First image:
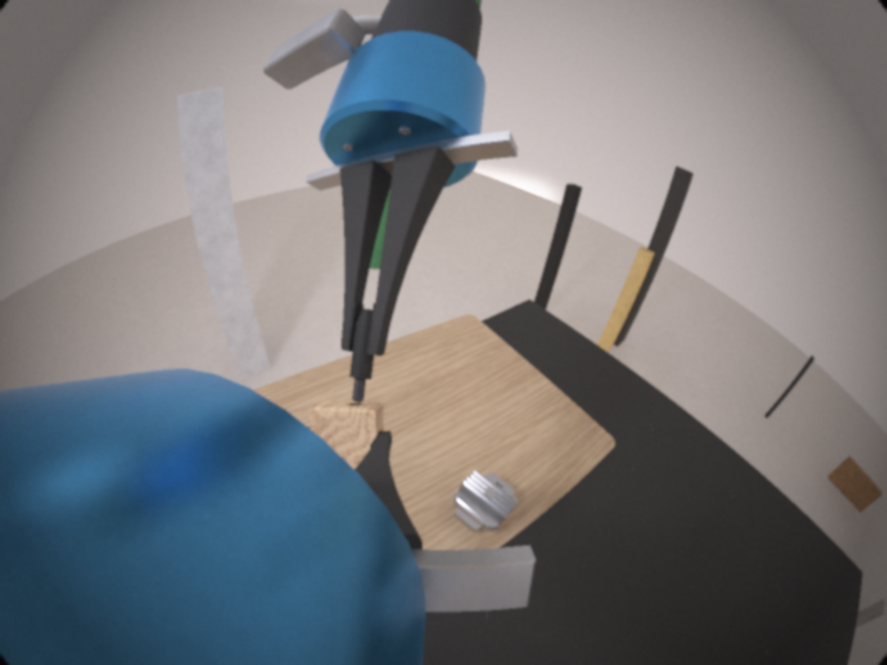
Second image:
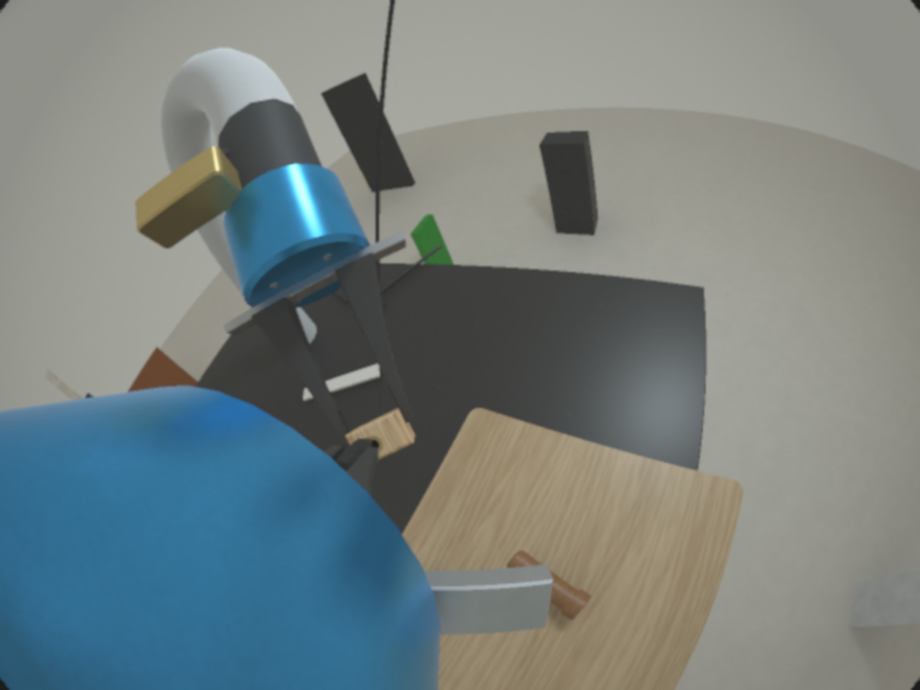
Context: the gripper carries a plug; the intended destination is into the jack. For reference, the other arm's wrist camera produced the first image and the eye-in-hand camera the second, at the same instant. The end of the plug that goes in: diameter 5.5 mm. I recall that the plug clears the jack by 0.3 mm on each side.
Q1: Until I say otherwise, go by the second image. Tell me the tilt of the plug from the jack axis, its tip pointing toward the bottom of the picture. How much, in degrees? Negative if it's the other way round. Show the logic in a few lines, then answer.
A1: Tip at (367, 442)
30 mm back along its center line: (351, 460)
If it were straight, that would be at (357, 453)
The difference has a component of 7.3 px toward the bottom of the picture
At about 2.23 px/mm, that's 7.3 / 2.23 = 3.3 mm
Its rear end leans asin(3.3 / 30) = 6° that way, so its tip points toward the top of the picture
So: -6

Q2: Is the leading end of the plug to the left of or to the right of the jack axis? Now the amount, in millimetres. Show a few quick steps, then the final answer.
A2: Tip at (367, 442), jack at (373, 445)
Gap along the axis ≈ 2.0 mm
Pushed straight in, it lands at (368, 441)
Its miss has a component of 5.7 px to the left
Scale that way ≈ 1.88 px/mm
Offset = 5.7 / 1.88 = 3.0 mm
So: left, 3.0 mm
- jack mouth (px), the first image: (355, 404)
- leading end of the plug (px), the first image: (357, 401)
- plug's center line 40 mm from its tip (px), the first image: (368, 315)
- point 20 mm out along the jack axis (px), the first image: (354, 361)
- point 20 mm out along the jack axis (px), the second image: (368, 452)
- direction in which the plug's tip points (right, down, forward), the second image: [-0.02, 0.00, 1.00]
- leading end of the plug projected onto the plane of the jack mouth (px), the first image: (357, 405)

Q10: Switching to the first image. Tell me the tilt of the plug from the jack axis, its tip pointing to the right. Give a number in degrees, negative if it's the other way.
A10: -8

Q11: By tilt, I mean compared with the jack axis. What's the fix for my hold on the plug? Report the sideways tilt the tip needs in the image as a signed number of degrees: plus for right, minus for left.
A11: 8°

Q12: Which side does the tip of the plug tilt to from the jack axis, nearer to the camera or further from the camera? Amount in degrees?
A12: nearer, 1°
